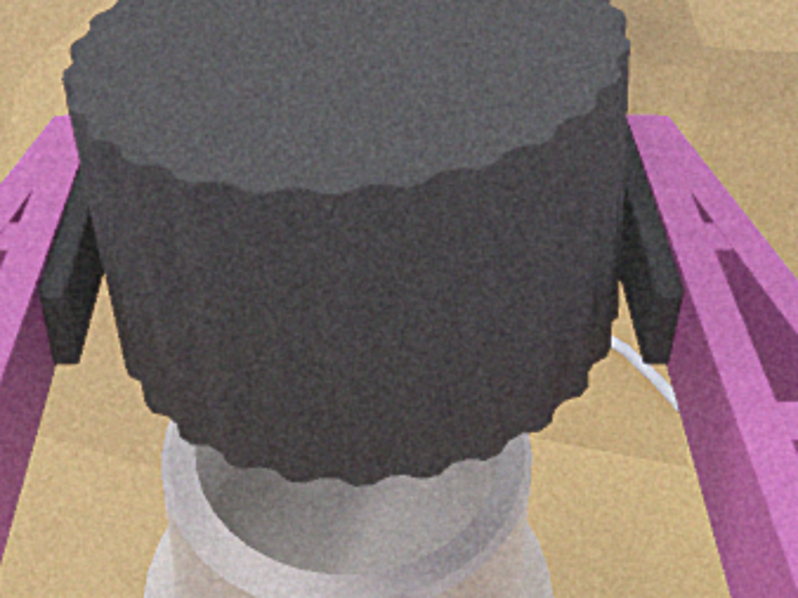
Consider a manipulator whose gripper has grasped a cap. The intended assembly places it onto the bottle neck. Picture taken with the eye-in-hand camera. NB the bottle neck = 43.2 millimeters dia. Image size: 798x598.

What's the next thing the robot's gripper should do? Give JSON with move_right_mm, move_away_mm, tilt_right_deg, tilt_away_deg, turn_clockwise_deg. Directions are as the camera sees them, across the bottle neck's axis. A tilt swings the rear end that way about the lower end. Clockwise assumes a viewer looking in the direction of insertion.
{"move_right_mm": -2.2, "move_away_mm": 4.7, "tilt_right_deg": 4, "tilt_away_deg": -2, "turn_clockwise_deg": 0}

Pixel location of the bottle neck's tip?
x=347, y=437

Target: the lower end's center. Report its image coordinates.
x=367, y=285

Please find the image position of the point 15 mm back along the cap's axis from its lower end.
x=356, y=161

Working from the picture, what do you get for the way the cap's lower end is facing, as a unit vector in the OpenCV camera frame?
[0.07, 0.89, 0.46]

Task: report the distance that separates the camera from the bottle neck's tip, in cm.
14.0 cm

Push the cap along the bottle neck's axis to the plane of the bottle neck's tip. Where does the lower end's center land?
x=366, y=470

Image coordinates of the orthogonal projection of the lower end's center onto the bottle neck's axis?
x=345, y=254
